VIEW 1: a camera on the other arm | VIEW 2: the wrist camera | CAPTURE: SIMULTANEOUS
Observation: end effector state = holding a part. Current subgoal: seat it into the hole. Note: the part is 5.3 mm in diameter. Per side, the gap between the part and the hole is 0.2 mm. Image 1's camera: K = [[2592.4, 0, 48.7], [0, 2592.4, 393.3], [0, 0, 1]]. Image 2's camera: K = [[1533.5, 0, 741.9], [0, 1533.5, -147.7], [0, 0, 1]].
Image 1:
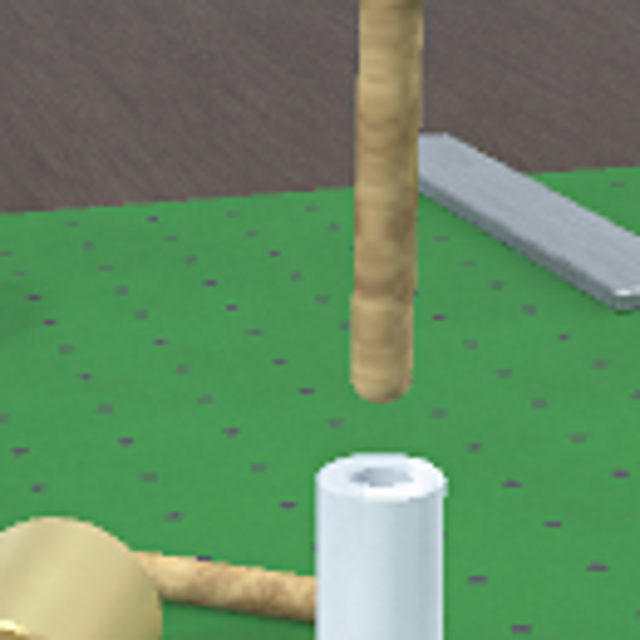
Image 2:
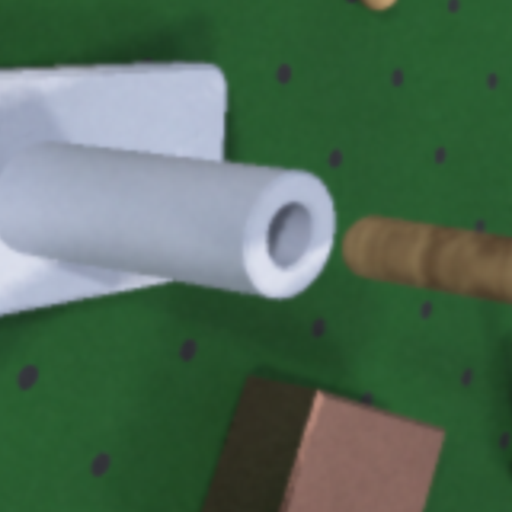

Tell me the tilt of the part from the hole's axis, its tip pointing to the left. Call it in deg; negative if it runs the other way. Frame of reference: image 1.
1
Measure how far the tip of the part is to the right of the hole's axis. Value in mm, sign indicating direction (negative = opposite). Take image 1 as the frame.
0.0
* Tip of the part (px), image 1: [381, 402]
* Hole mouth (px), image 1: [380, 474]
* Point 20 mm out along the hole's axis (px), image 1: [381, 257]
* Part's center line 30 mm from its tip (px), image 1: [389, 66]
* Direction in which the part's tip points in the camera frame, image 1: [0.01, 0.95, 0.31]
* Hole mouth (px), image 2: [293, 234]
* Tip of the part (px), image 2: [350, 243]
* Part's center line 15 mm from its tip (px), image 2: [486, 266]
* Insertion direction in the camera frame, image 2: [-0.88, 0.01, 0.47]
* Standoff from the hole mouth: 6.8 mm
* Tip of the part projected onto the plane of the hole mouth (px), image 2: [293, 234]
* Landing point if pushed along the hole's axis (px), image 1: [380, 474]
